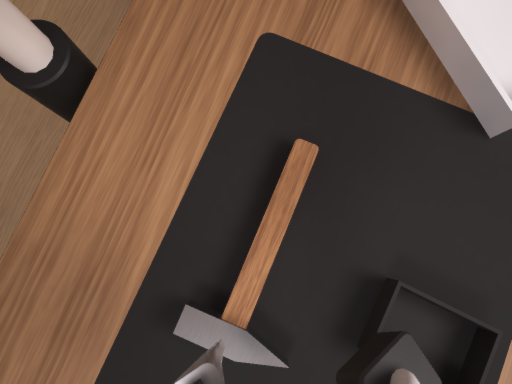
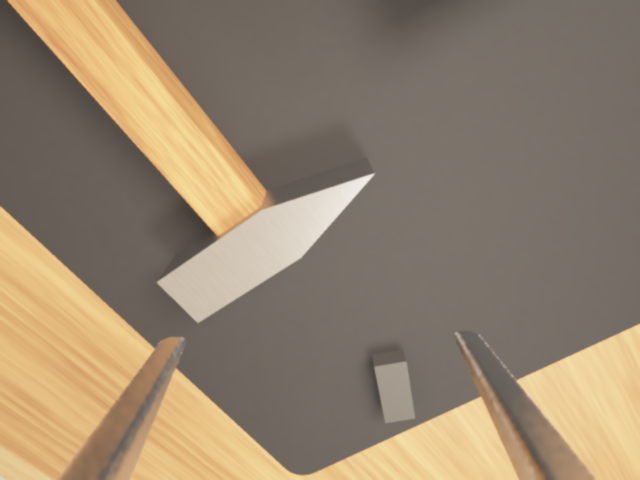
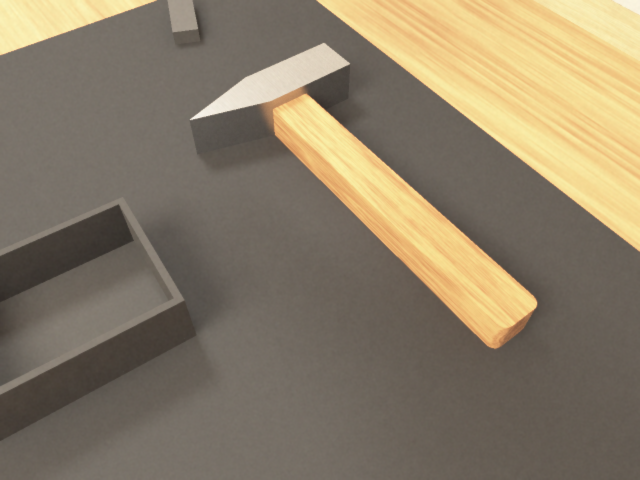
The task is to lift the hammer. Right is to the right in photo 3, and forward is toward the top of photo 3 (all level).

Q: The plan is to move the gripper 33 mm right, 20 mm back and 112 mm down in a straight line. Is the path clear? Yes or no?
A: No
